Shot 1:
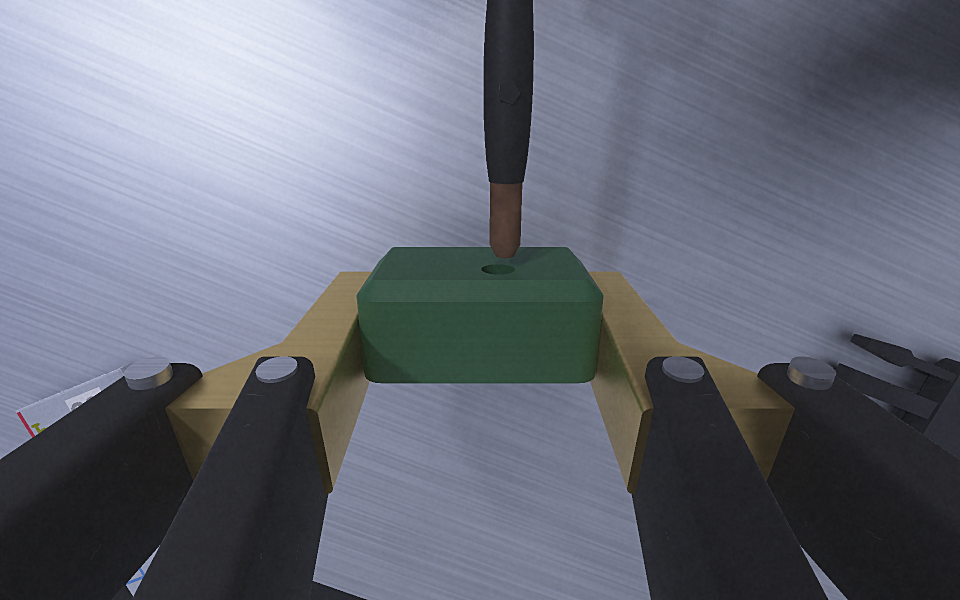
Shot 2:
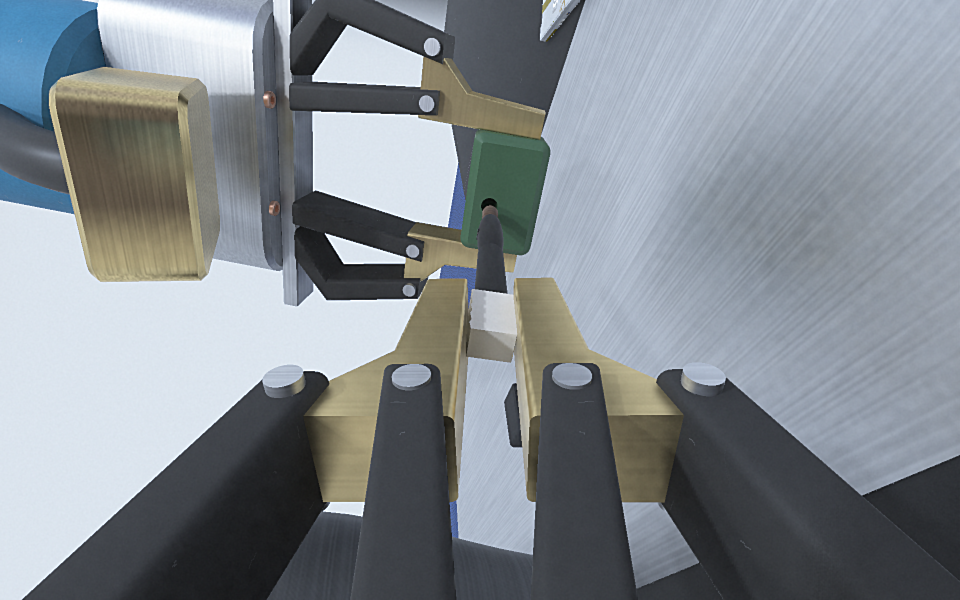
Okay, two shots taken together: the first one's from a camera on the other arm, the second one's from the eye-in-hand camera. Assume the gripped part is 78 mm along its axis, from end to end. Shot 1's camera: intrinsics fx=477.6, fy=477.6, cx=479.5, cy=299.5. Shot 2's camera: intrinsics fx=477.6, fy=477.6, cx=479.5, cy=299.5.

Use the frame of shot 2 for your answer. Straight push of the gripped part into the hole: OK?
Not yet. Move the gripped part 1.1 mm closer to the camera. Then push it straight in.
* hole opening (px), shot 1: x=498, y=269
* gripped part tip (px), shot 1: x=504, y=255
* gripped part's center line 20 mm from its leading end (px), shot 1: x=507, y=118
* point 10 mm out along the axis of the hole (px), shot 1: x=499, y=205
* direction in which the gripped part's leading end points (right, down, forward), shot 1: [0.00, 0.93, 0.37]
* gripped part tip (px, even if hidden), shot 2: x=490, y=211
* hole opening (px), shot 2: x=489, y=206
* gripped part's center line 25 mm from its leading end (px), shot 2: x=490, y=238
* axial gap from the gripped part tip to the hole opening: 2.1 mm
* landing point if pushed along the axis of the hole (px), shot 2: x=490, y=209
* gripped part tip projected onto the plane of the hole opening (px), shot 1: x=504, y=268
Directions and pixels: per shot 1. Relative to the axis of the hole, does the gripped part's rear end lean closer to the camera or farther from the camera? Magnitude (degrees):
0°
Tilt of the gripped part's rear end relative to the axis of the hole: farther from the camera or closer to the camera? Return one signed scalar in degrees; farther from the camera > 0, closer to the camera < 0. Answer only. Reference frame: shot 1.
0
